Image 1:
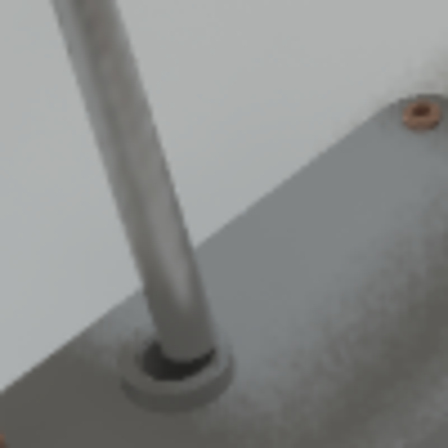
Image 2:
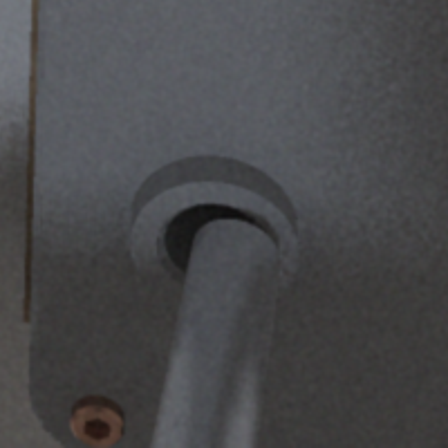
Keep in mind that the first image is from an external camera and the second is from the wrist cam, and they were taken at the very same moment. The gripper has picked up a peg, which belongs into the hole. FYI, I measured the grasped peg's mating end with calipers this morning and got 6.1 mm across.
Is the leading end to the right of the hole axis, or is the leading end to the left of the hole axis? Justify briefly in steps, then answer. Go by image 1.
Leading end at (190, 341), hole at (174, 353)
Gap along the axis ≈ 1.6 mm
Pushed straight in, it lands at (192, 353)
Its miss has a component of 17.6 px to the right
Scale that way ≈ 9.87 px/mm
Offset = 17.6 / 9.87 = 1.8 mm
So: right
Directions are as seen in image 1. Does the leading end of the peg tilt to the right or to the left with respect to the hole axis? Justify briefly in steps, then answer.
Leading end at (190, 341)
30 mm back along its center line: (114, 99)
If it were straight, that would be at (147, 113)
The difference has a component of 29.3 px to the left
At about 10.42 px/mm, that's 29.3 / 10.42 = 2.8 mm
Its back end leans asin(2.8 / 30) = 5° that way, so its leading end points to the right
So: right
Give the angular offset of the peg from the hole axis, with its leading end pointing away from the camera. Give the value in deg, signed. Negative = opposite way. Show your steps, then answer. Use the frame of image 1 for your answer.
If it were straight, the peg would be seen about 48° from end-on
It's seen about 55° from end-on
Its back end leans 55 - 48 = 7° further from the camera, so its leading end points nearer to the camera
So: -7
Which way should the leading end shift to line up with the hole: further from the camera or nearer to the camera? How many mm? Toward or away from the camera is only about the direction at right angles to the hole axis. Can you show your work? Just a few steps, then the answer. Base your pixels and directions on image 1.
Image 1: leading end at (190, 341), hole at (174, 353)
Image 2: leading end at (236, 255), hole at (214, 249)
Let g be the gap along the axis, d the offset away from image 1's camera, and s the offset to the right in image 1
s ≈ 1.8 mm
In image 1 it looks 0.9 mm out along the axis: 0.74 g + 0.68 d = 0.9
In image 2 it looks 0.3 mm out along the axis: 0.67 g - 0.49 d - 0.56 s = 0.3
Solving: g = 1.6 mm, d = -0.4 mm
So: 0.4 mm further
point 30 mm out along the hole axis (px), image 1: (130, 127)
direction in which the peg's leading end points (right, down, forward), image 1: [0.23, 0.79, 0.56]
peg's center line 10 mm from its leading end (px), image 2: (217, 366)
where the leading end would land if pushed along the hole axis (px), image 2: (235, 238)
